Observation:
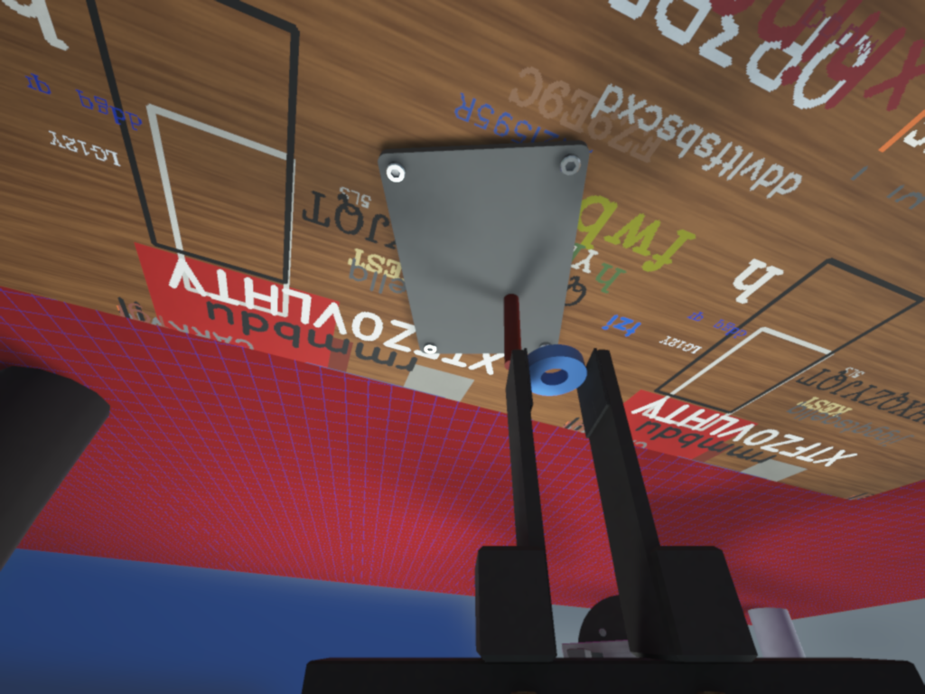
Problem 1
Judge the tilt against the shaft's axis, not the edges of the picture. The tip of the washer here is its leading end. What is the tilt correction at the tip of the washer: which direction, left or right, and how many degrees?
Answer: Right, 3°
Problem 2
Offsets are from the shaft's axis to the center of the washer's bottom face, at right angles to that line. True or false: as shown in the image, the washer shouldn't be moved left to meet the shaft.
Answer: False
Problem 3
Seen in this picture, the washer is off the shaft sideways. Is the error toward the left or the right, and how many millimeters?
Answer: Toward the right, 13 mm
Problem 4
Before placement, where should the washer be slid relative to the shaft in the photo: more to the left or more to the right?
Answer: It should be slid more to the left.
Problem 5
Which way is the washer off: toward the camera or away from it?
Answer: Toward the camera, 12 mm.
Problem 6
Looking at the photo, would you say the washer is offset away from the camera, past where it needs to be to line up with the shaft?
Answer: No
